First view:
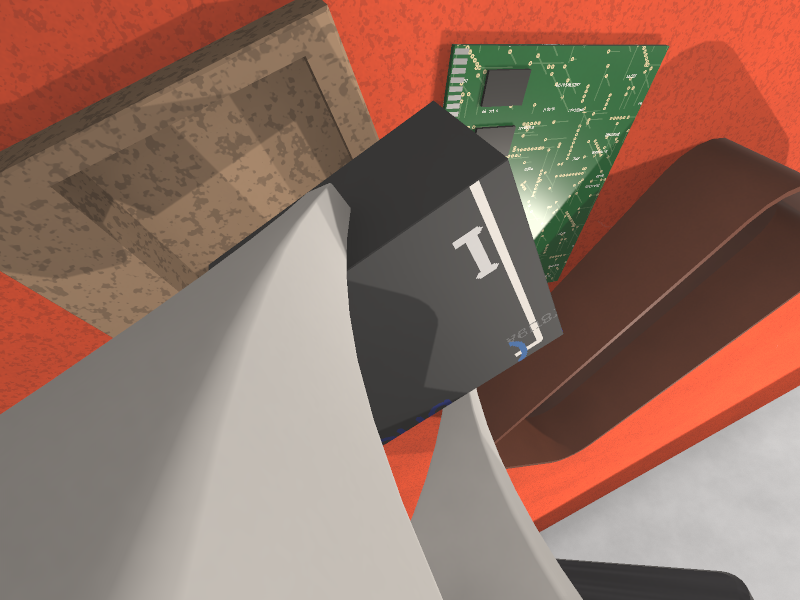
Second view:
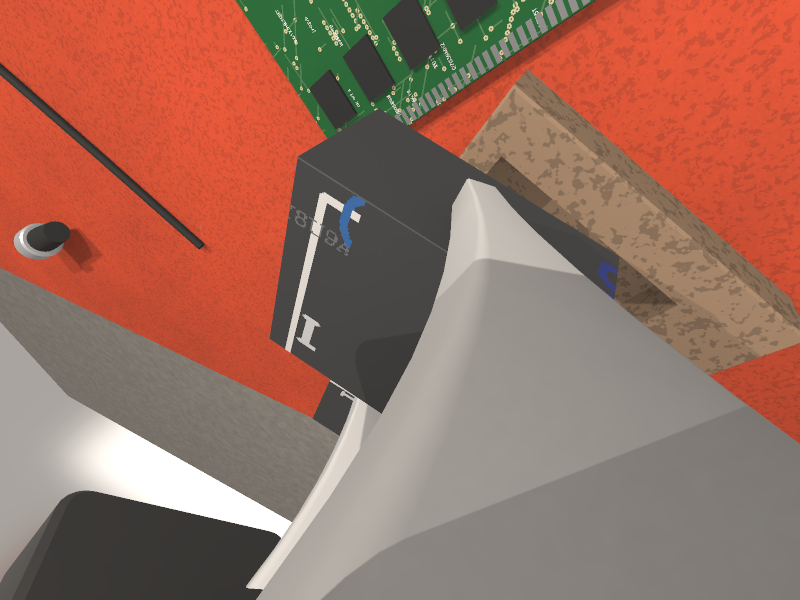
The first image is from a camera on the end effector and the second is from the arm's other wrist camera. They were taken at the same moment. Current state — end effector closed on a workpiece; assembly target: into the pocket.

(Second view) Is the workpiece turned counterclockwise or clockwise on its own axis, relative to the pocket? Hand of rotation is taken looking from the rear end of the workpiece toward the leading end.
counterclockwise
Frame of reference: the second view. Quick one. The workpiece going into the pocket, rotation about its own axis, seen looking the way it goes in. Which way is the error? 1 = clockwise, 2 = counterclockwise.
2
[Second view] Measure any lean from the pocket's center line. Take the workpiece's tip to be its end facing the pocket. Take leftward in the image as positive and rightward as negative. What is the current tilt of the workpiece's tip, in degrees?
-2°
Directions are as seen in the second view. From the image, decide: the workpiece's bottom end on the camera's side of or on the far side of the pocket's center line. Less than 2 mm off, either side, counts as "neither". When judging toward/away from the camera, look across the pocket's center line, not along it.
camera's side
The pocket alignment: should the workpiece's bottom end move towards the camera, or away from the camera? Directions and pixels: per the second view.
away
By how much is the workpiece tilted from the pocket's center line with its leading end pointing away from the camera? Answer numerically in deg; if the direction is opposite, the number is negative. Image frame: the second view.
-1
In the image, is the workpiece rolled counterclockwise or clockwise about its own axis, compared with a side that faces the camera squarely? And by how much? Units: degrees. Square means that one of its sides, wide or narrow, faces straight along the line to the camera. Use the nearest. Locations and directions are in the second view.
counterclockwise, 1°
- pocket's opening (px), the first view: [259, 226]
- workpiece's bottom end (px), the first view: [383, 266]
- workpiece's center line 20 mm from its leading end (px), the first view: [418, 334]
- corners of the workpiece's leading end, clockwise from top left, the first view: [208, 264], [433, 100], [506, 268], [352, 368]
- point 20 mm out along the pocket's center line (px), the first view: [269, 282]
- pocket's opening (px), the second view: [511, 293]
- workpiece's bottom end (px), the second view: [440, 270]
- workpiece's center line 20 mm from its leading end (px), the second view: [398, 333]
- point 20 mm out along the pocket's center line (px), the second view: [493, 344]
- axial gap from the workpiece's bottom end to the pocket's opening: 21.6 mm
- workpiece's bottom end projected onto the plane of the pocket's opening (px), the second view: [469, 222]
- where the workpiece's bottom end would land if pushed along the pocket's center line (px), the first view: [357, 212]
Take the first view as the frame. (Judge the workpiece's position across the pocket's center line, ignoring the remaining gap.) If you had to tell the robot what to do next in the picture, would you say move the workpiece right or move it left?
I'd say move it left.
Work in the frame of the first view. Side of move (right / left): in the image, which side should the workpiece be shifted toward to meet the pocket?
Left
